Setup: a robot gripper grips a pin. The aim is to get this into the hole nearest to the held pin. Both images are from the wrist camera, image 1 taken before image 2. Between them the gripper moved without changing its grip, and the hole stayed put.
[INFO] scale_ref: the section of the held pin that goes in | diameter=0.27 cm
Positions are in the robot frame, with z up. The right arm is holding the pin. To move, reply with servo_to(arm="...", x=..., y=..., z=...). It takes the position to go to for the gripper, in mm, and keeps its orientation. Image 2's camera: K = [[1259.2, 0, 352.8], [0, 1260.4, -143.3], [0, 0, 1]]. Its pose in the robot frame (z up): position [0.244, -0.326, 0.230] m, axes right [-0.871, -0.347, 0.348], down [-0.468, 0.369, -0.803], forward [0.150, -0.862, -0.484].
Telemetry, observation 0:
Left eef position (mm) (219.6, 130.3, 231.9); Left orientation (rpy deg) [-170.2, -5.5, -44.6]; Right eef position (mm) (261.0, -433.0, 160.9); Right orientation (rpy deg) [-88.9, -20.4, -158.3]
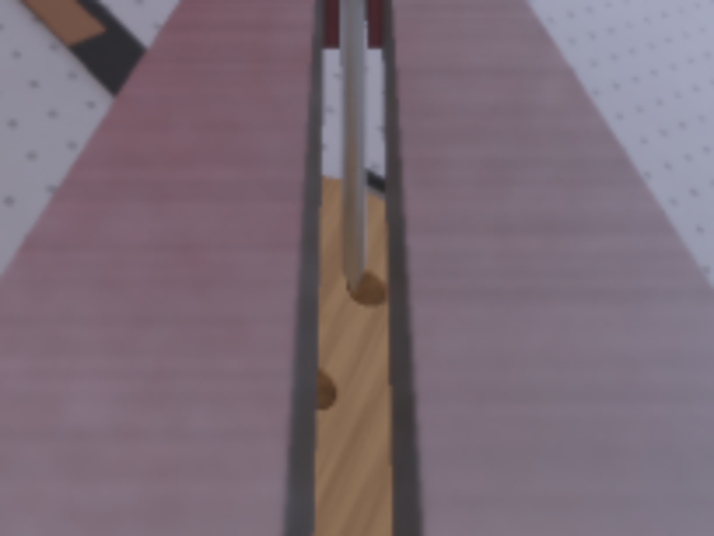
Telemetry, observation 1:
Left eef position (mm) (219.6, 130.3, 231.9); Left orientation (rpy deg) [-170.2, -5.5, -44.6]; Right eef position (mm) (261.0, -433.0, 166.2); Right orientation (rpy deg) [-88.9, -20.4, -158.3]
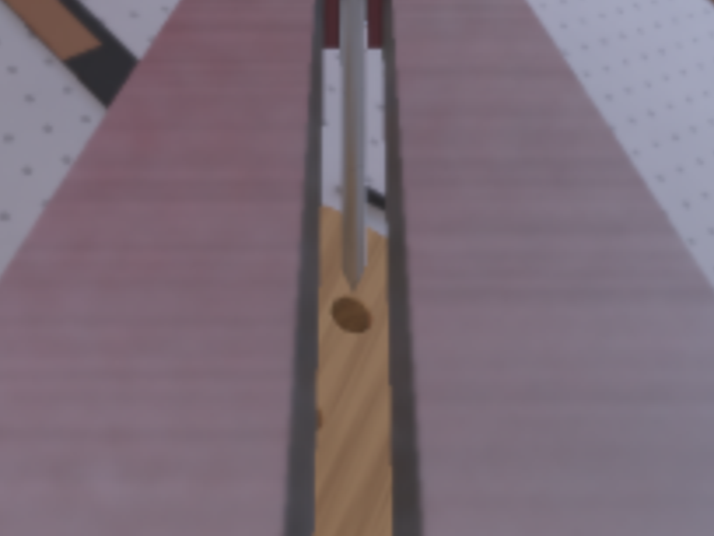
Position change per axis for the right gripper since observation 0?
(0.0, 0.0, 5.3)
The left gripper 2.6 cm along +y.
servo_to(arm="left", x=219.6, y=156.3, z=231.9)
